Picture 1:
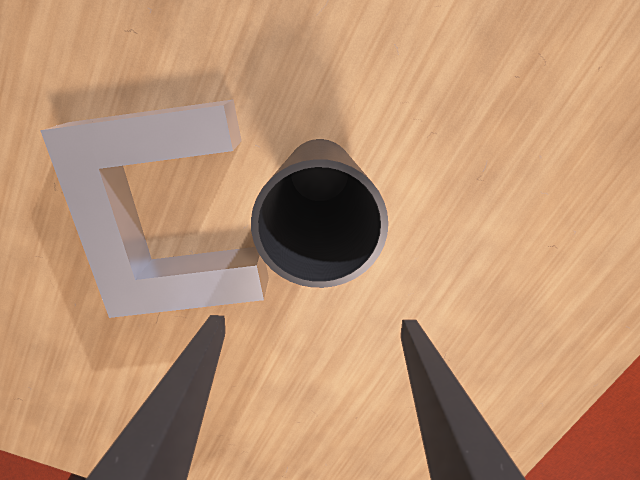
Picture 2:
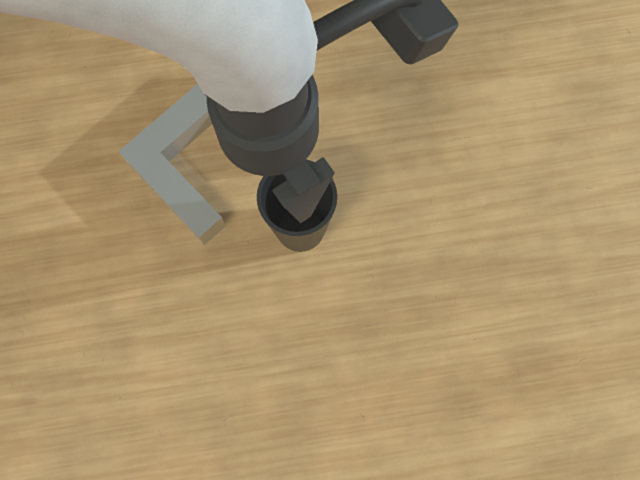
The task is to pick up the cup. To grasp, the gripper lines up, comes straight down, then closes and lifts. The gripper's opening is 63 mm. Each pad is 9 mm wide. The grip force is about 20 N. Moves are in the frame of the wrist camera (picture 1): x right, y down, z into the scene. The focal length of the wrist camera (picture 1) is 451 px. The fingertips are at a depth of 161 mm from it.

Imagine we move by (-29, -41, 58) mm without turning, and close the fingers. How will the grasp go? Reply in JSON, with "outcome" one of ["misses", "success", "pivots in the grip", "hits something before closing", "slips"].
{"outcome": "success"}

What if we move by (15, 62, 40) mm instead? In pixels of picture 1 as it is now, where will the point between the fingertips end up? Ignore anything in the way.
(347, 448)

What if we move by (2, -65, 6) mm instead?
(318, 146)
